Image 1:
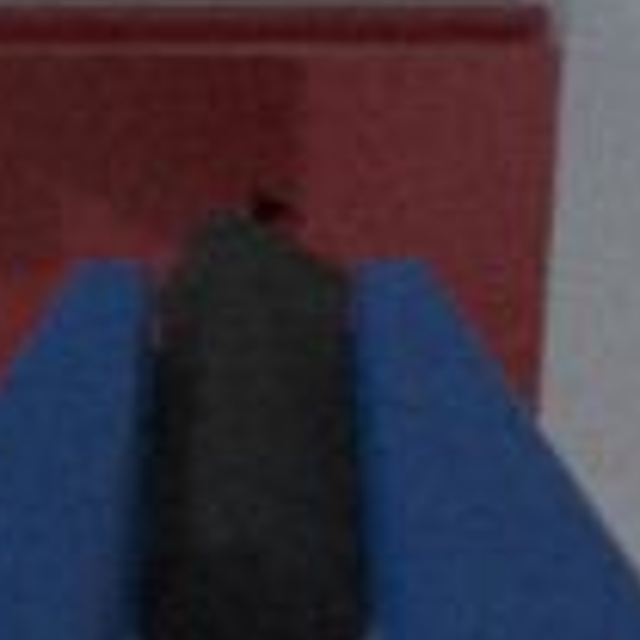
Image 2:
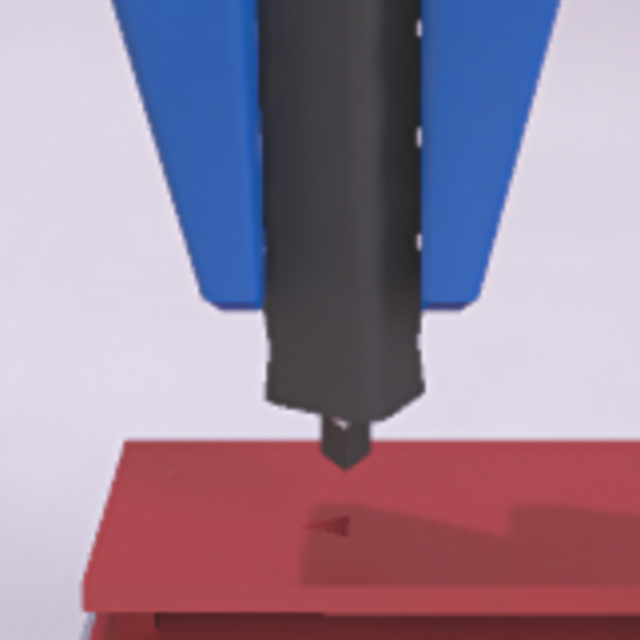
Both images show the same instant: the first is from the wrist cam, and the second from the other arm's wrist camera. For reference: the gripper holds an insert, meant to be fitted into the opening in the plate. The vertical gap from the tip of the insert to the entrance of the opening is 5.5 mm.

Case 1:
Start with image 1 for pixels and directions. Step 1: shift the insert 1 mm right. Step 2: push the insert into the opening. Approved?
Not yet. Tilt the insert's back end 3° farther from the camera, pivoting on its tip. Roll it 29° counterclockwise, as seen from its back end. Then make that move, and guide it straight in.
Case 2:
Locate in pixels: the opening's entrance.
[271, 216]
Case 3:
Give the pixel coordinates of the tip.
[254, 257]
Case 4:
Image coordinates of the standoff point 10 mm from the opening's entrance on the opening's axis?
[271, 294]
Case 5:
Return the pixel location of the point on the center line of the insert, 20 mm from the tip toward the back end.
[254, 417]
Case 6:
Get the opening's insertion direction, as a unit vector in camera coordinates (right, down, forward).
[0.00, -0.49, 0.87]
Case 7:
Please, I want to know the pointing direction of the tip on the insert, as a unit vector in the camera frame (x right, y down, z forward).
[0.00, -0.44, 0.90]
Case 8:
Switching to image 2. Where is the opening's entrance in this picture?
[332, 526]
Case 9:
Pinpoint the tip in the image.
[345, 460]
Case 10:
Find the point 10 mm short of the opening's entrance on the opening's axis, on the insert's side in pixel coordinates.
[331, 404]
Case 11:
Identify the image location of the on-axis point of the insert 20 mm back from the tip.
[342, 210]
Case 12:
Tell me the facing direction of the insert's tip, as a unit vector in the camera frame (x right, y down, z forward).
[0.00, 0.87, 0.49]
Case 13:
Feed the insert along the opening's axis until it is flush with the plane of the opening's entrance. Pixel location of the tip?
[346, 526]
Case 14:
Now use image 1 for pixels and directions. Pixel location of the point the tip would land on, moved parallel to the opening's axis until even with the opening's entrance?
[254, 216]
